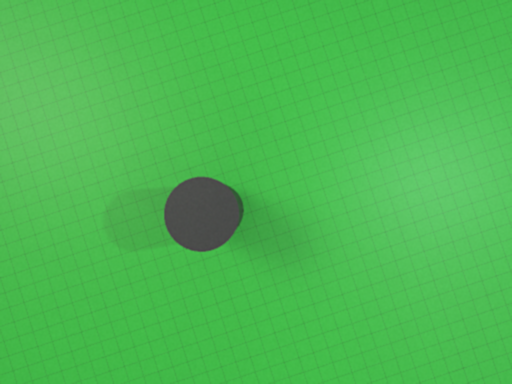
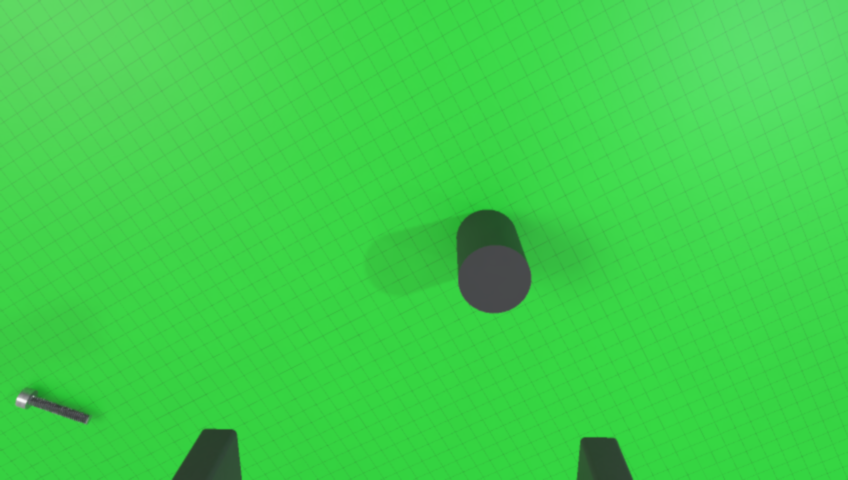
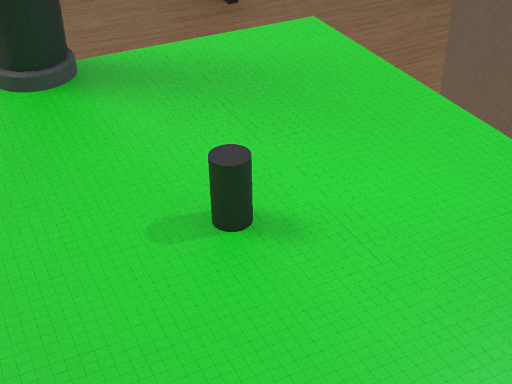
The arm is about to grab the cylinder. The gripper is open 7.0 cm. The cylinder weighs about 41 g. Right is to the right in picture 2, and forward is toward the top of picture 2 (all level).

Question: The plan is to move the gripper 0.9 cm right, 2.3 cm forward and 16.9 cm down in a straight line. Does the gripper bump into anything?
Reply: No
